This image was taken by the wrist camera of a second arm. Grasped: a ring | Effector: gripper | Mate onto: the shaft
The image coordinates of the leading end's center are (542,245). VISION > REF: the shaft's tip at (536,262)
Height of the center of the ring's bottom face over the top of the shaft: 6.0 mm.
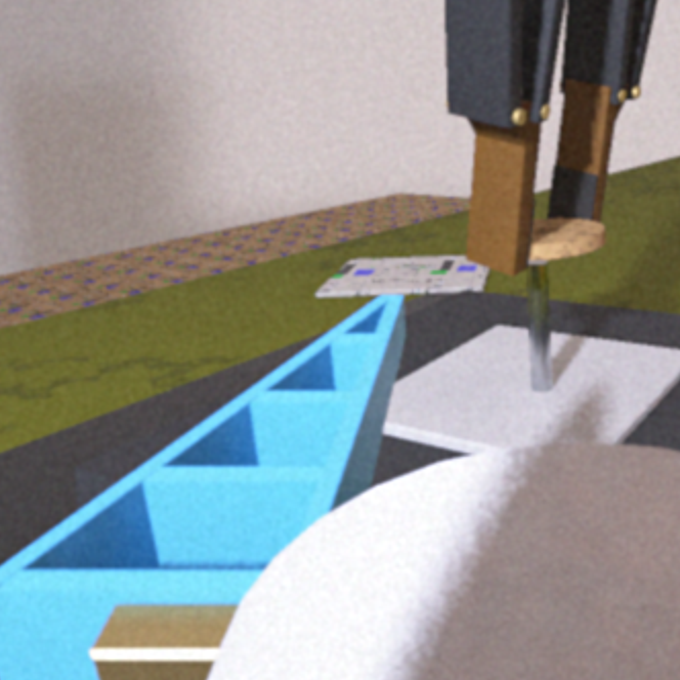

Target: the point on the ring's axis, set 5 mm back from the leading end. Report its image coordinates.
(541,231)

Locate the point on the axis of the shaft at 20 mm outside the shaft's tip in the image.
(534,207)

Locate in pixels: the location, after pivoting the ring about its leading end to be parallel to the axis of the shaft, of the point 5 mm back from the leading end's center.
(541,231)

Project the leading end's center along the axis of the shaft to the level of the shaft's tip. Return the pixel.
(542,261)

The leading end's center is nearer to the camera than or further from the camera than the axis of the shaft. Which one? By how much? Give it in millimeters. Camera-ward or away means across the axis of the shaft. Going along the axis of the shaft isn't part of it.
Can't tell exactly from this view: probably between 9.0 mm nearer and 4.0 mm further. A closer look or another angle would help.
